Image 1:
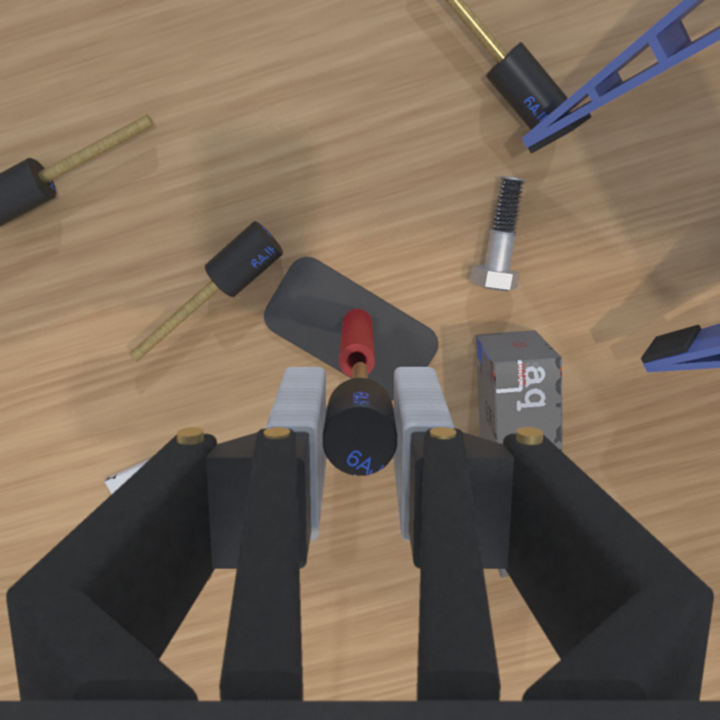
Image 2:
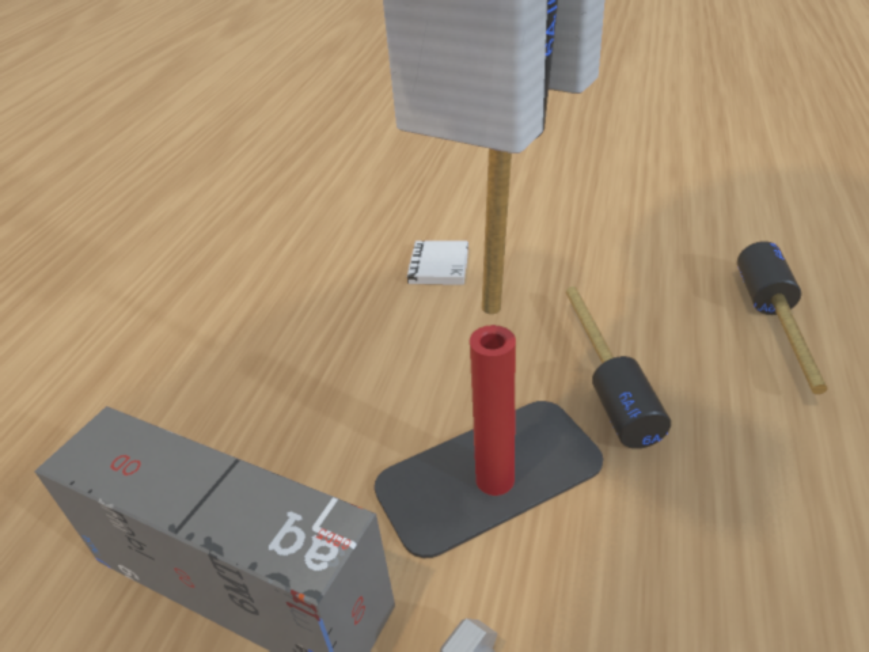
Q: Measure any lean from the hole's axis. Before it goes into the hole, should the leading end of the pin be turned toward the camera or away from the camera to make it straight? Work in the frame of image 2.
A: toward
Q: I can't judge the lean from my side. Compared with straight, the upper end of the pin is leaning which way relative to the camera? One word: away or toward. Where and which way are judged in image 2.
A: toward
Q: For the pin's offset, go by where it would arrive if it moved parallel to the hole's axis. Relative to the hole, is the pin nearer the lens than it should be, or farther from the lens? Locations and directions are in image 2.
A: Nearer
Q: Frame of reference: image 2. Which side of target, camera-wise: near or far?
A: Near.
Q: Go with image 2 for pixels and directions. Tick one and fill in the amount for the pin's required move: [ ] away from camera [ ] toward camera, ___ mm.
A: Away from camera, 1.1 mm
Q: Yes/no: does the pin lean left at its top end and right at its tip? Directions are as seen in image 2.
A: no
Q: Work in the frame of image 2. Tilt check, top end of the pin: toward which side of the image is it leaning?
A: Right
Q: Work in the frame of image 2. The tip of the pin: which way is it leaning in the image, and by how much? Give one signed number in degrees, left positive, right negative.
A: 3°
